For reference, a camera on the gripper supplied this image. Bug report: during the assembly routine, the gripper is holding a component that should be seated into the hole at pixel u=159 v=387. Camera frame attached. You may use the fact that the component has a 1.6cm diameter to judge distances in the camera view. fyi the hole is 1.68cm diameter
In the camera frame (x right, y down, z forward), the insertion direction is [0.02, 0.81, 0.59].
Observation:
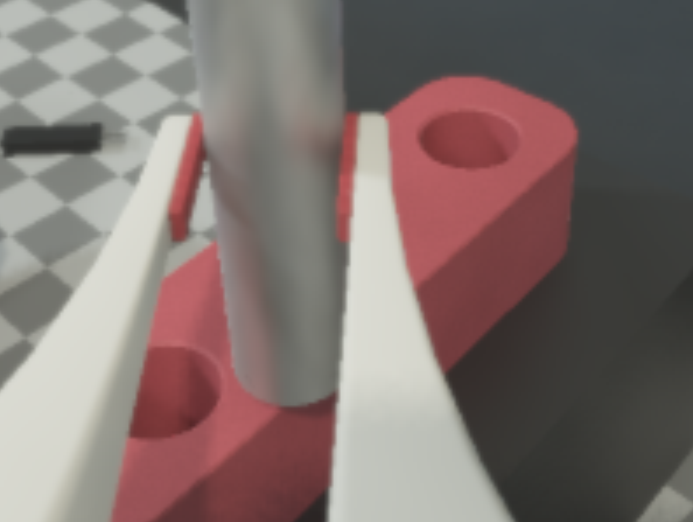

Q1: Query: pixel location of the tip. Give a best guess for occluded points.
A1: x=294, y=365
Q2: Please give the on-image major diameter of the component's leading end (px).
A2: 98 px
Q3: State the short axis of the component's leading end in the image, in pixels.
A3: 75 px
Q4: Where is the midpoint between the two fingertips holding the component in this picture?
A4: x=277, y=127
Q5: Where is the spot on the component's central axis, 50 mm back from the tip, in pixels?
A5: x=269, y=62
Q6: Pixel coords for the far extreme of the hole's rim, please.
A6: x=156, y=343
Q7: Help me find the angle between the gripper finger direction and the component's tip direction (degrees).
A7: 83 deg
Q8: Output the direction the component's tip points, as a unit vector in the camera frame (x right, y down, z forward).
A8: [0.02, 0.77, 0.64]
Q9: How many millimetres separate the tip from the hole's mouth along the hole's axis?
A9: 2.6 mm
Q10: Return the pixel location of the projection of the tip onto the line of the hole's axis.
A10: x=157, y=374
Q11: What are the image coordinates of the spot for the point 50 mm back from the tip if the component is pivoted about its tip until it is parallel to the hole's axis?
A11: x=268, y=48
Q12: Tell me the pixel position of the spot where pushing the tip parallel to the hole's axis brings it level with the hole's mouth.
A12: x=295, y=379
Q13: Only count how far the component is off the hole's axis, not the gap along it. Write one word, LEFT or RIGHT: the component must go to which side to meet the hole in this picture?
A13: LEFT
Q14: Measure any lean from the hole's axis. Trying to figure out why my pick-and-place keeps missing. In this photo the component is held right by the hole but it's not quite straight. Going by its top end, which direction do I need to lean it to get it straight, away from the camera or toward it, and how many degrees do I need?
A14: Away from the camera, 3°
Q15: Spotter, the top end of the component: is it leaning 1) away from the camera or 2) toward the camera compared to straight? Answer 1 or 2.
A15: 2
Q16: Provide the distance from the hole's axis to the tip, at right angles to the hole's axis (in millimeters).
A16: 18.2 mm
